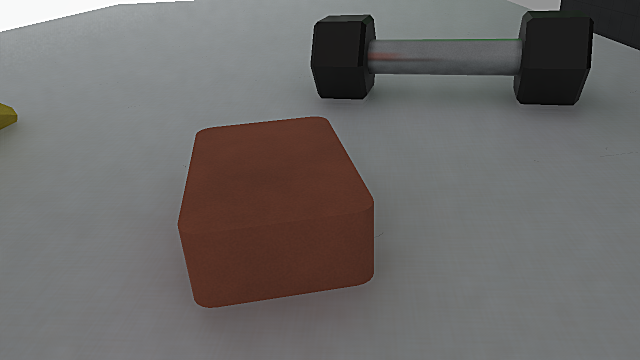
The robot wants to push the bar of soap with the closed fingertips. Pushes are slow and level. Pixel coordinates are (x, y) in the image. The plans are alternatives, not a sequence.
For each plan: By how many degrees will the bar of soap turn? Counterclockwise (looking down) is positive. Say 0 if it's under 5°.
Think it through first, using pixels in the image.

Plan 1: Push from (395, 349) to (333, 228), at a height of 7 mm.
Center of mass: (272, 192)
Looking along the push, its line passes 18 mm right of the center of mass.
Pushing on the right turns it counterclockwise.
Answer: 12

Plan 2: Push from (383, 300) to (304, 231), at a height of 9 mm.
Center of mass: (272, 192)
Looking along the push, its line passes 1 mm left of the center of mass.
That leaves almost no lever to turn it.
Answer: 0
